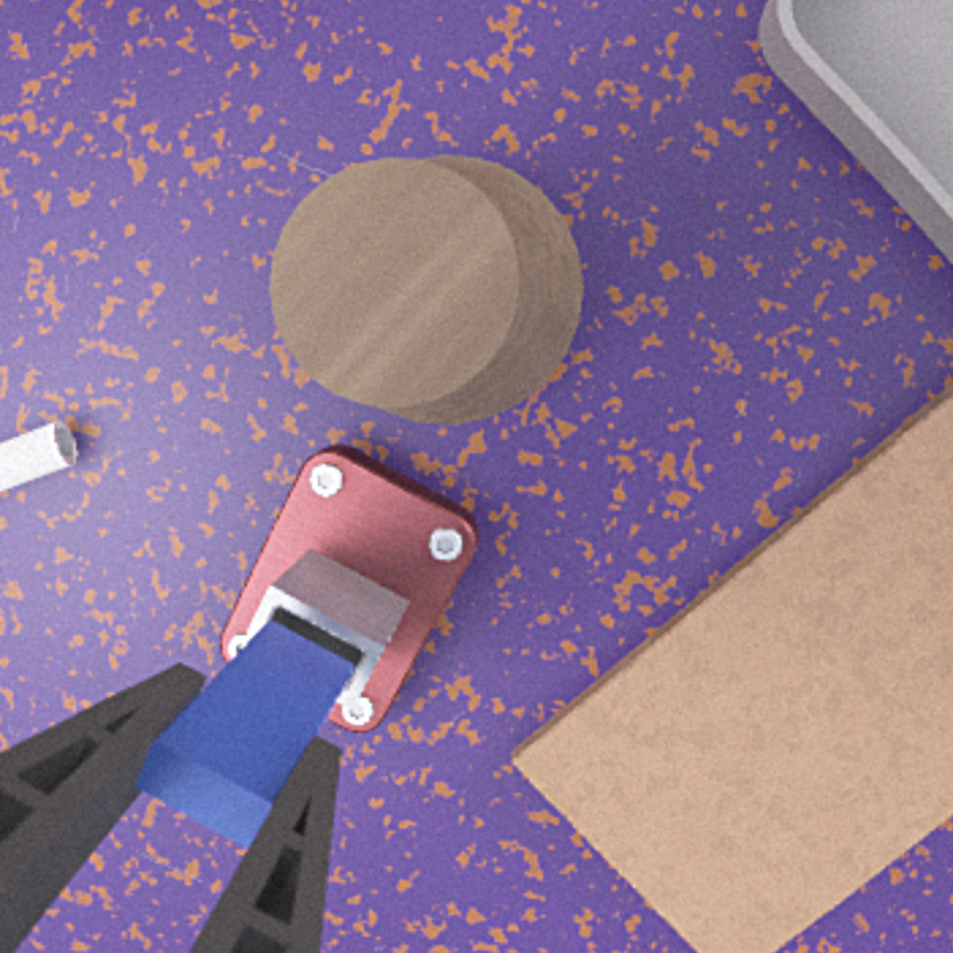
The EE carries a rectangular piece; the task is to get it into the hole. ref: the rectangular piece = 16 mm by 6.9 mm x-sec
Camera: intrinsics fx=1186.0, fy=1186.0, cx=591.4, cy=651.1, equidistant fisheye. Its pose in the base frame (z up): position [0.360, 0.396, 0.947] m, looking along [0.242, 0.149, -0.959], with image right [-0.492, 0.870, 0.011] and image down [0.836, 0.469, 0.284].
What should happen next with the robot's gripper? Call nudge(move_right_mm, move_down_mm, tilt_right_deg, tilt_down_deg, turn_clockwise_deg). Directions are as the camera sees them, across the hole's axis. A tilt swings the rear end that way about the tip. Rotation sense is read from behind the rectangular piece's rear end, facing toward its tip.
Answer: nudge(-0.1, -0.1, 0, 0, 0)
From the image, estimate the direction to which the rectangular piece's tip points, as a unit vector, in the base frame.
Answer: [0.00, 0.00, -1.00]
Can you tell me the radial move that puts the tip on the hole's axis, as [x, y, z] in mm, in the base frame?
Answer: [-0.1, -0.1, 0.0]
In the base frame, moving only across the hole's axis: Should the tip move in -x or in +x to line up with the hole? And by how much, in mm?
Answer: -x, 0.1 mm
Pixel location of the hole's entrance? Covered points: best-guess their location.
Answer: (311,648)
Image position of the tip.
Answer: (302,660)
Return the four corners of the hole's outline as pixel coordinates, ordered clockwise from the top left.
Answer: (276,605), (364,652), (345,690), (258,643)
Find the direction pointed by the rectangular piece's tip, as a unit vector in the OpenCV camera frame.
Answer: [-0.01, -0.28, 0.96]
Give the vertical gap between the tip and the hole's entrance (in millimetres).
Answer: 6.4 mm
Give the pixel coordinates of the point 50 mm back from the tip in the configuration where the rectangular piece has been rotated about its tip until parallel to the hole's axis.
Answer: (213,781)
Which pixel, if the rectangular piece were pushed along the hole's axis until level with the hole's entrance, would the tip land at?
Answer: (311,648)
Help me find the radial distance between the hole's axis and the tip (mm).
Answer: 0.1 mm
